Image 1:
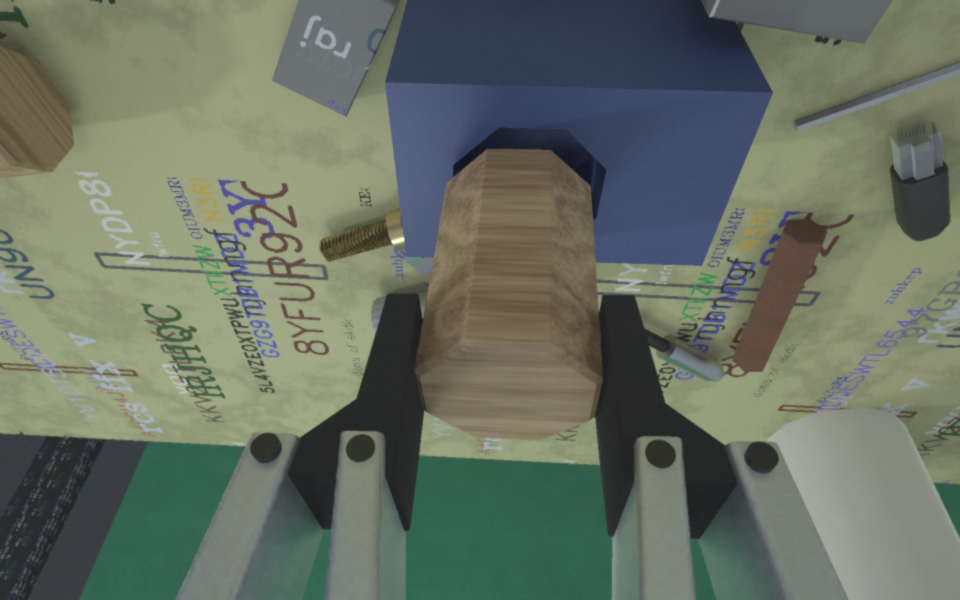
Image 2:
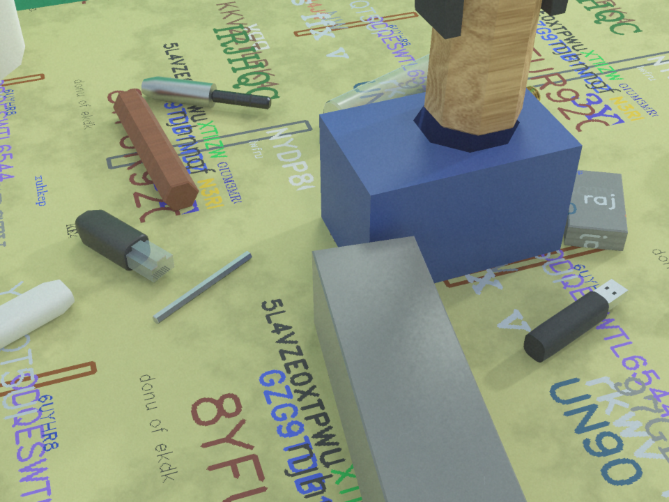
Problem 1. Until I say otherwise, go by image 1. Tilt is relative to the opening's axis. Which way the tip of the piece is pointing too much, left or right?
It points too much to the right.

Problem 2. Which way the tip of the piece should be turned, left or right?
It should be turned to the left.

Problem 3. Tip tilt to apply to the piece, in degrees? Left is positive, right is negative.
+2°

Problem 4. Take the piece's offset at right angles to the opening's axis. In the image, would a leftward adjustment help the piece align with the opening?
No

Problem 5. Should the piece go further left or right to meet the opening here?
right

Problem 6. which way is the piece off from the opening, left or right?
left
